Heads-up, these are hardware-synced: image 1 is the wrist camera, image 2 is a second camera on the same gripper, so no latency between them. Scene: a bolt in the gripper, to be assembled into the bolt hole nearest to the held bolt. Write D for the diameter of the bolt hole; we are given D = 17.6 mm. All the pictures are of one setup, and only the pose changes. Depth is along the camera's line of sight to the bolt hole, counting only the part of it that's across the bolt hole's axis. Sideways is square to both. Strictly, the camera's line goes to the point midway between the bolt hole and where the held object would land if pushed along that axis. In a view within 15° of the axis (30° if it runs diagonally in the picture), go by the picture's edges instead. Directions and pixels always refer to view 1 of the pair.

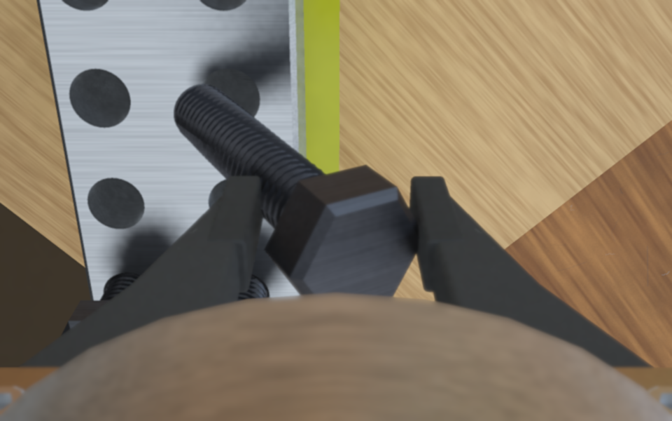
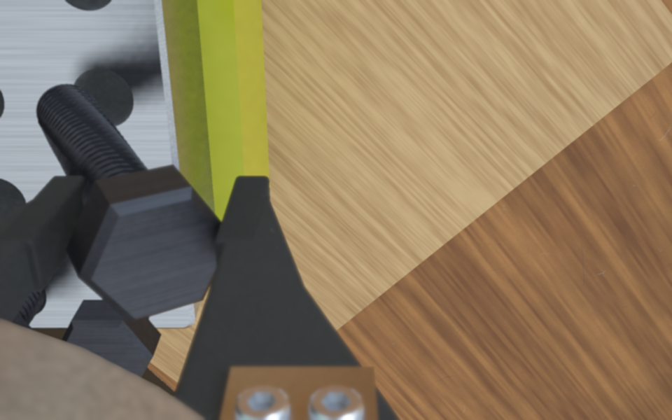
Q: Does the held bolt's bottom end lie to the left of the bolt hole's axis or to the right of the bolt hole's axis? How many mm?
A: left, 6 mm
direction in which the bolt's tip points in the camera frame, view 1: [-0.50, -0.43, 0.76]

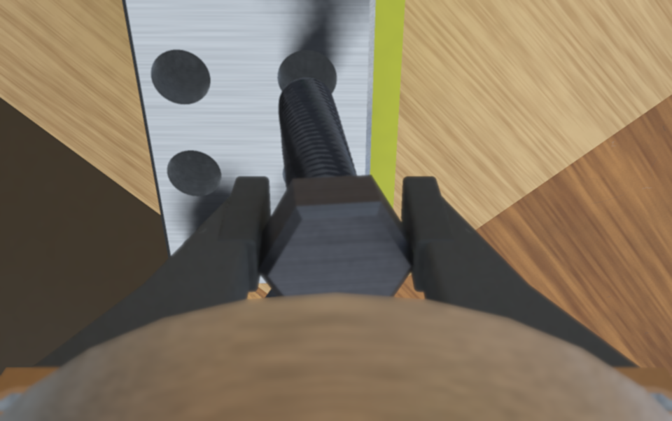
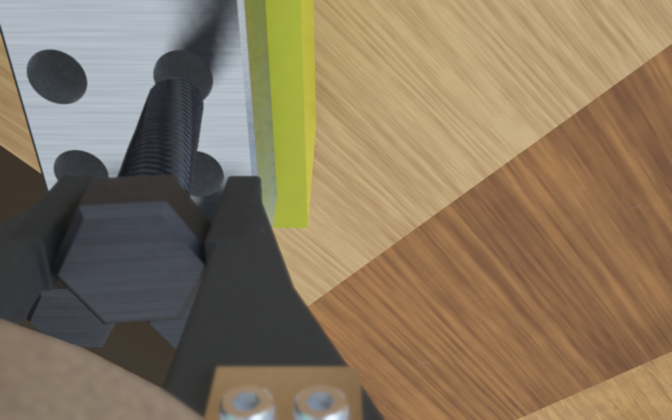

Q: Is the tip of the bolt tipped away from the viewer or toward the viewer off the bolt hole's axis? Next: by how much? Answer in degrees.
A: away, 7°

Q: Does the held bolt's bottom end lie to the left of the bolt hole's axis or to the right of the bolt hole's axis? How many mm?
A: 0 mm
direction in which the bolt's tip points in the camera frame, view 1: [-0.11, -0.48, 0.87]

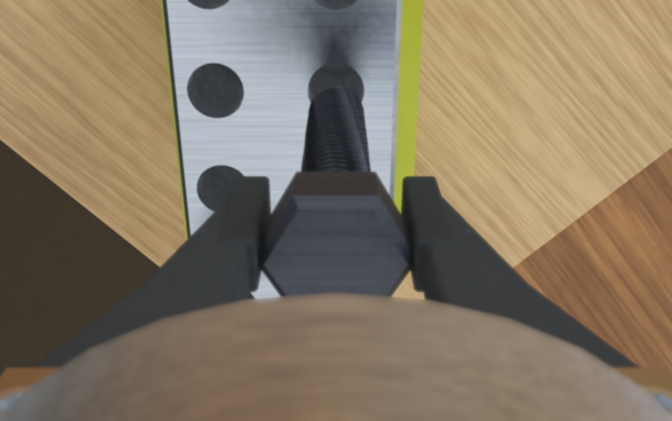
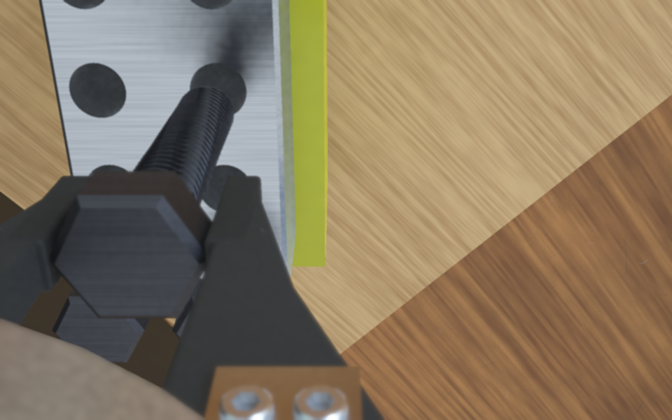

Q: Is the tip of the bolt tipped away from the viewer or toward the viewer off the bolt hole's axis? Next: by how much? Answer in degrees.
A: 0°

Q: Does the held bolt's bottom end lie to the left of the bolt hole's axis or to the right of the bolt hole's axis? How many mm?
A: 0 mm
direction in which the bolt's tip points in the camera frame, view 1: [0.00, -0.44, 0.90]
